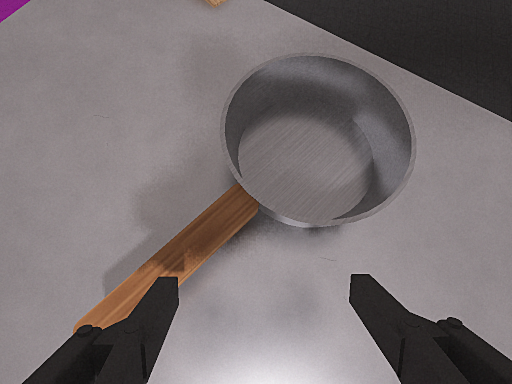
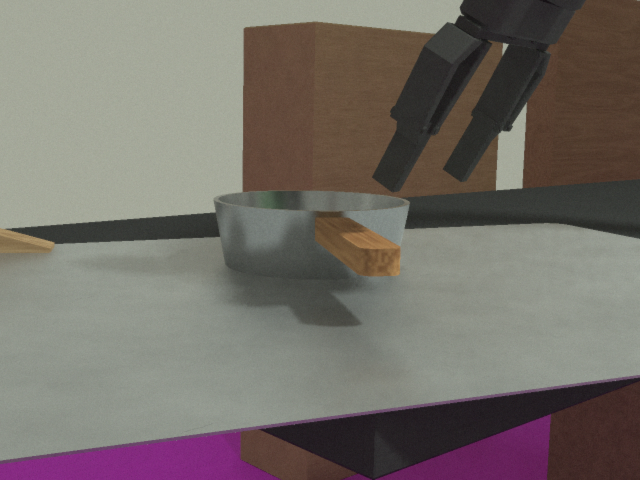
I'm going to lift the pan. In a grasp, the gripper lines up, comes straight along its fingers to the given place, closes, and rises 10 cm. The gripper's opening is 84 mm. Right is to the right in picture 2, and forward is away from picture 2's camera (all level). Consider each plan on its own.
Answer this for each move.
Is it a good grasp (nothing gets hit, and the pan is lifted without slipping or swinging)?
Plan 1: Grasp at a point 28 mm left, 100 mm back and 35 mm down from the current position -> No.
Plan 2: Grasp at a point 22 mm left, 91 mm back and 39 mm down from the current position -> No.
